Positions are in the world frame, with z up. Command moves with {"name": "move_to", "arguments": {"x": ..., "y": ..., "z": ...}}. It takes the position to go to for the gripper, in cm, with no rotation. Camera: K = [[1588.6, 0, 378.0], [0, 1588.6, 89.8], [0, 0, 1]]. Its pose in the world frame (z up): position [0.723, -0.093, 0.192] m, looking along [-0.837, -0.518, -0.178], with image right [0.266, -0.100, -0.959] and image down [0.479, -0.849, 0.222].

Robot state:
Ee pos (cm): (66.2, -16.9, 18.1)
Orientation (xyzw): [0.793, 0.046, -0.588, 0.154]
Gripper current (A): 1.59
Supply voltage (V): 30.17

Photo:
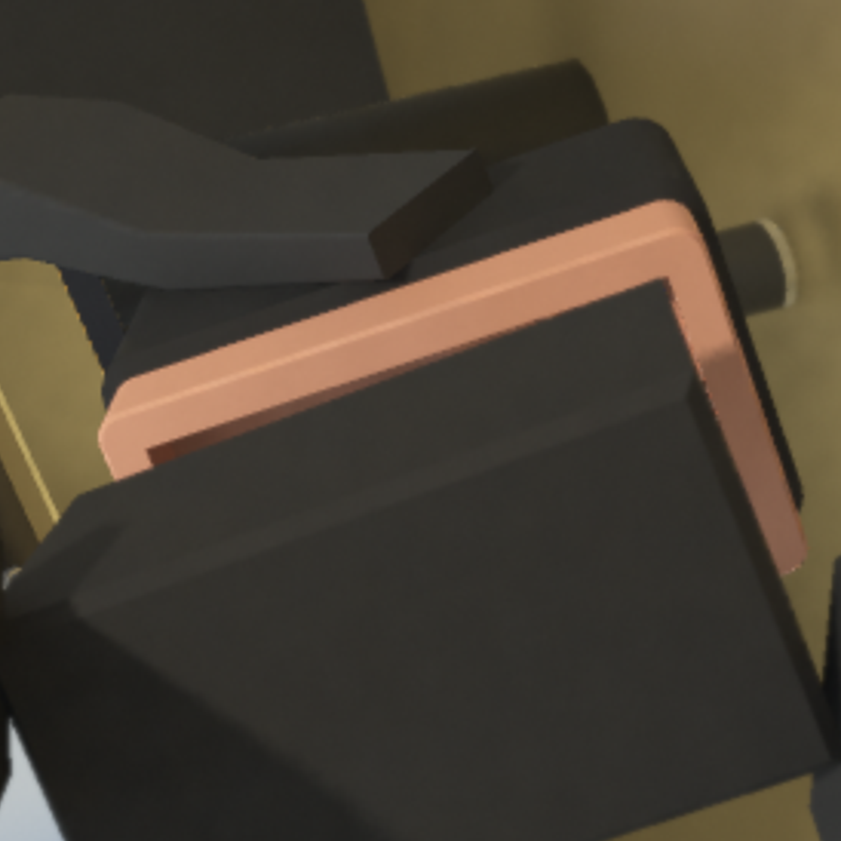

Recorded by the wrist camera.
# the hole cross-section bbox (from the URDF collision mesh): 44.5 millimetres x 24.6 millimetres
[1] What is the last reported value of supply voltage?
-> 30.17 V
